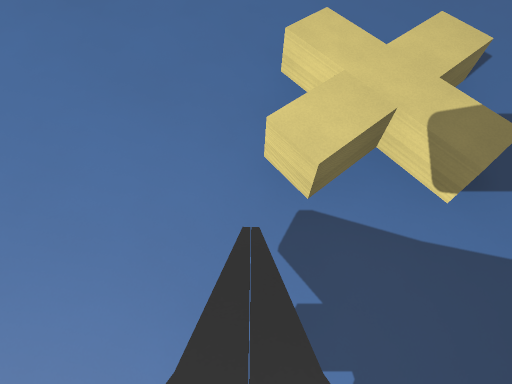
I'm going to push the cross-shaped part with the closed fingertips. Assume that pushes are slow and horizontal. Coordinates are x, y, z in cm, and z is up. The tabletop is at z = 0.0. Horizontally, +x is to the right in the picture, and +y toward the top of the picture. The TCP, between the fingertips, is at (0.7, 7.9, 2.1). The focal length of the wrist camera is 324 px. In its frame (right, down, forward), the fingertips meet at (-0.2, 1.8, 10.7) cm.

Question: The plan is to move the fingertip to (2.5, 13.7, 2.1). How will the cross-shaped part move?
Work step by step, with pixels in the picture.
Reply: The push goes from (250, 244) to (295, 116).
In the picture, it goes mostly up.
The center of mass is at (381, 95). Projected to the push's height, it's at (387, 82).
The push's line passes left of the center of mass.
Pushing up, left of the center of mass, turns it clockwise.
Answer: It slides, and turns clockwise by about 10° (seen from above).

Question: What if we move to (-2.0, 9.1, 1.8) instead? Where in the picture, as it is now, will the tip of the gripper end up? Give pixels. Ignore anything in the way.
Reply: (175, 216)

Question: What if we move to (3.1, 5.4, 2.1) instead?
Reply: (332, 327)
